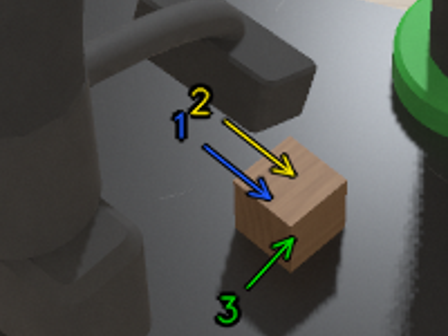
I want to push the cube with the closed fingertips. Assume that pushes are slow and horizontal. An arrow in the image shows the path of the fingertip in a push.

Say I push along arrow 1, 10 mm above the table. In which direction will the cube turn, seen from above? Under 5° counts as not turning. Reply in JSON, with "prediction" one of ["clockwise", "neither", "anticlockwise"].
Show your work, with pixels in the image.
The push goes from (205, 146) to (269, 197).
In the image, it goes mostly right.
The center of mass is at (290, 204). Projected to the push's height, it's at (290, 214).
The push's line passes through the center of mass.
Pushing right, through the center of mass, slides it with almost no turn.
Answer: {"prediction": "neither"}
